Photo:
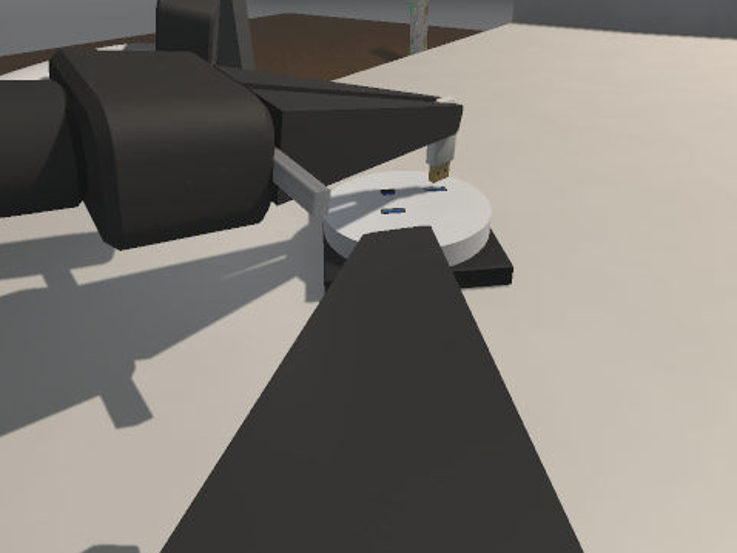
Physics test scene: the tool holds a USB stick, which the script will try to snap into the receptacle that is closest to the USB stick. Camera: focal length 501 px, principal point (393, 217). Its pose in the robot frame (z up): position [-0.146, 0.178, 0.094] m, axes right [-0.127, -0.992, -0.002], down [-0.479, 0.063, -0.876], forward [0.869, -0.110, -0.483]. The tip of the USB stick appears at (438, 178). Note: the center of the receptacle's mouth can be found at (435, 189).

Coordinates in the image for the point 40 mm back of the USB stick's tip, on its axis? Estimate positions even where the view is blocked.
(444, 114)

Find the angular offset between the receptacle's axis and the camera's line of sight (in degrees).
64°

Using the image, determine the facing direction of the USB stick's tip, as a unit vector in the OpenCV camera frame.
[-0.02, 0.80, 0.60]

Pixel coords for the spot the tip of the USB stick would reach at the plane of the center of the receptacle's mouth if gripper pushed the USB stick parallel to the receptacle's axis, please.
(437, 188)

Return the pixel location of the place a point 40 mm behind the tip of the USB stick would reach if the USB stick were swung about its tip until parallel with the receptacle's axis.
(441, 111)

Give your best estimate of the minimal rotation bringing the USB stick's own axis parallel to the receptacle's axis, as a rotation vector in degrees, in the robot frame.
[0, 8, 0]

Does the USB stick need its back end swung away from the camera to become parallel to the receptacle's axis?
Yes

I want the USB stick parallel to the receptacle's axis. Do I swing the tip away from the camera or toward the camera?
Toward

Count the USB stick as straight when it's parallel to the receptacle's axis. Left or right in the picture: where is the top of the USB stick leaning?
Right

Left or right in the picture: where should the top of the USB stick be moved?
Left

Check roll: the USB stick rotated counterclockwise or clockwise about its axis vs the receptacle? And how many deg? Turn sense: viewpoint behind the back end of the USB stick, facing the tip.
Unclear from this view: probably between 27° counterclockwise and 62° counterclockwise. A closer look or another angle would help.

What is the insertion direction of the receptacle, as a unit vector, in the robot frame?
[0.00, 0.00, -1.00]
